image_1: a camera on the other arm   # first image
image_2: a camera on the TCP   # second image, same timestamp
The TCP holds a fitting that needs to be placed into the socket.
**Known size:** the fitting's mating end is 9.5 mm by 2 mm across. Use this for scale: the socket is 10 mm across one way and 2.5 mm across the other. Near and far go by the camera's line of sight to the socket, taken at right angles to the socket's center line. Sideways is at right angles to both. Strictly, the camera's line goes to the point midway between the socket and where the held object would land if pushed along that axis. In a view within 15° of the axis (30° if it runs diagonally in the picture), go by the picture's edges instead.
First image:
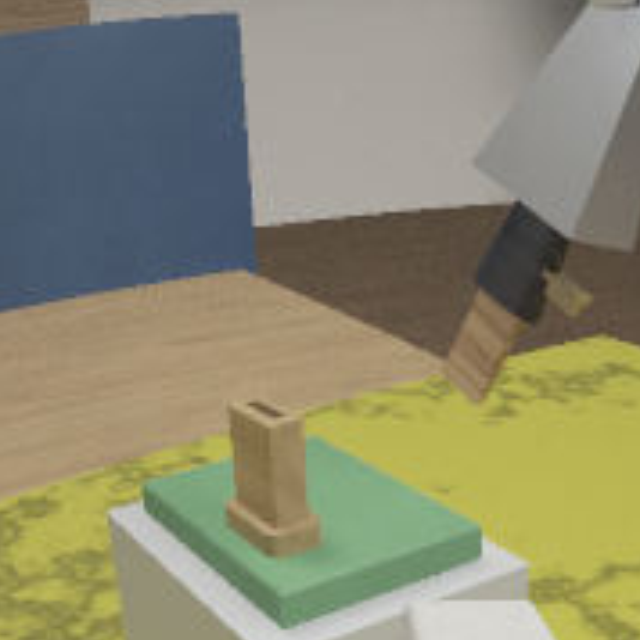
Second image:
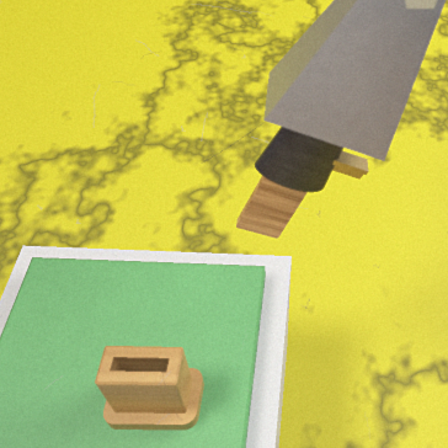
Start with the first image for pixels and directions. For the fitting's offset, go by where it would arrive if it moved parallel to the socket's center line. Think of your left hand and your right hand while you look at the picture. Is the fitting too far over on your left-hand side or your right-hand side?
It's too far over on the right-hand side.
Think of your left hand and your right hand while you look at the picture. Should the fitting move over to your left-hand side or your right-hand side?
It should move over to the left-hand side.
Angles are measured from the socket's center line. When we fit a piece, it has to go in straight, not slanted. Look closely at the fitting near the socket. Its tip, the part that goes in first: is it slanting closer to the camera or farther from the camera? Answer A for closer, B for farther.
B
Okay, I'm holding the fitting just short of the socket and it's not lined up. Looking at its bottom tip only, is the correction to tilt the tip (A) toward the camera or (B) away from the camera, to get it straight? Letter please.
A
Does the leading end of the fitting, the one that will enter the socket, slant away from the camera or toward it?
away
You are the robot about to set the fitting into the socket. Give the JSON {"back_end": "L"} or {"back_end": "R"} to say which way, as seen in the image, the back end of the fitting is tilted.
{"back_end": "R"}
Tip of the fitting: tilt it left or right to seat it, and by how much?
Right by 22°
